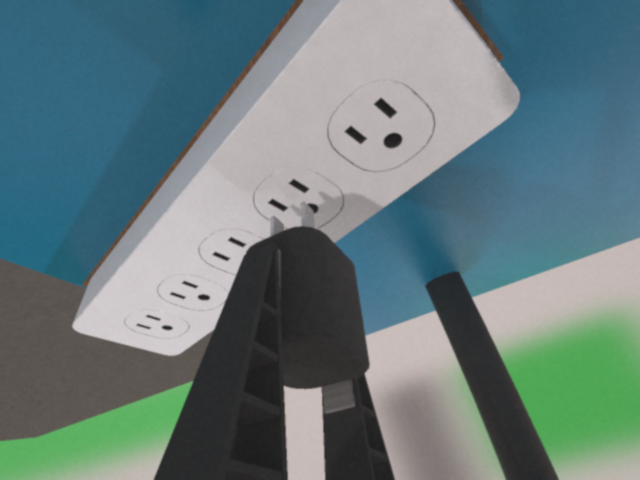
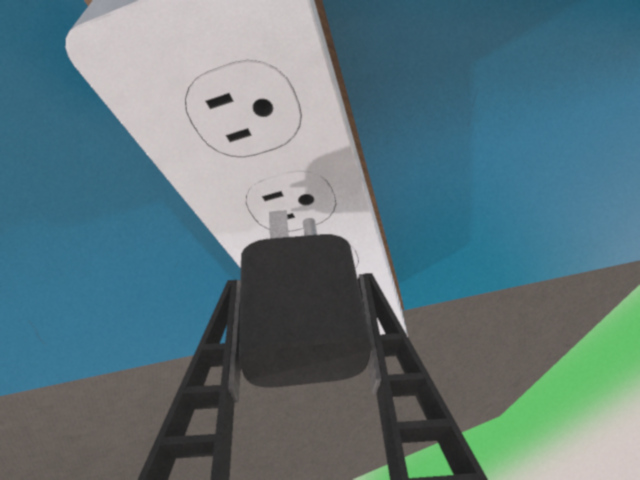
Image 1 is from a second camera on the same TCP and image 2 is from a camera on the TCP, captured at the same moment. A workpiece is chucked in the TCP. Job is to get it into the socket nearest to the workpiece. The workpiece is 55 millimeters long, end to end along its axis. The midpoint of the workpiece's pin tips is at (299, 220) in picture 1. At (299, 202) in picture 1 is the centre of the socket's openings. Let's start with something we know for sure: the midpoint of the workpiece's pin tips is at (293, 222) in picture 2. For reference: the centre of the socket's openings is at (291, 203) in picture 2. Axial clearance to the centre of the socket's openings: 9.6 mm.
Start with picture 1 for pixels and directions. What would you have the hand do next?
Roll the workpiece 17° anticlockwise, as seen from its tail end. Then guide it straight in.
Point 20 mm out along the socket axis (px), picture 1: (299, 242)
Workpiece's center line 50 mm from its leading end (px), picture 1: (306, 352)
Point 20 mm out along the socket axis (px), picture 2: (293, 244)
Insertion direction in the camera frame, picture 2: [-0.07, -0.77, 0.63]
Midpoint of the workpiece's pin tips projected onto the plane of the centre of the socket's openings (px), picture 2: (292, 203)
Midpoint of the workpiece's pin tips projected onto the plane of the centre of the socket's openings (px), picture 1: (299, 202)
